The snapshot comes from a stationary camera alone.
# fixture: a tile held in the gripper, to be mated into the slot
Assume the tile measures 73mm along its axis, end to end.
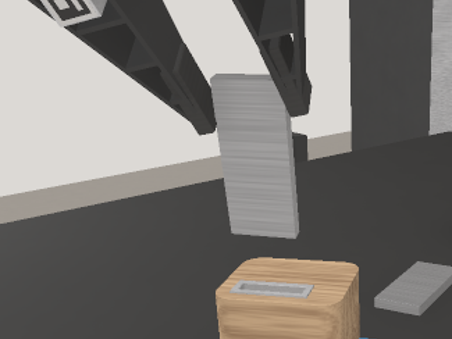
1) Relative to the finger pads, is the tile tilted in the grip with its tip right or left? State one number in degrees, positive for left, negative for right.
12
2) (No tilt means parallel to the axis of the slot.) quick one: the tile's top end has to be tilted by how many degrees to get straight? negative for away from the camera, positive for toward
-12°
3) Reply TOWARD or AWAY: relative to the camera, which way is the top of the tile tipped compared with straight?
TOWARD
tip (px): (265, 232)
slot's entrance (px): (271, 287)
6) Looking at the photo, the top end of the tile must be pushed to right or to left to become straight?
right
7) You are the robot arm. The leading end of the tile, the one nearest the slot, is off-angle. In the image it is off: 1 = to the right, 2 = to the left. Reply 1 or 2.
1
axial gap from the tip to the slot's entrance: 30 mm
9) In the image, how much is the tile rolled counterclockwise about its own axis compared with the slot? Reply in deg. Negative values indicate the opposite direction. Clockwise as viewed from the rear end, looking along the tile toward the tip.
0
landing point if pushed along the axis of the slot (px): (269, 291)
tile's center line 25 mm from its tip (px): (260, 184)
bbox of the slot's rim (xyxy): [238, 282, 305, 293]
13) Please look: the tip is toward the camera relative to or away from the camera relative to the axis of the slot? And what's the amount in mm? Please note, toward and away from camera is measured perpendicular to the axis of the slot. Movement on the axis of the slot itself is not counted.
5 mm toward
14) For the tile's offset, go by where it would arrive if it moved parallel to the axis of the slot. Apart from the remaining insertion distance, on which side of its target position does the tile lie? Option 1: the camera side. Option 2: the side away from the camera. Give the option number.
1
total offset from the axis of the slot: 5 mm
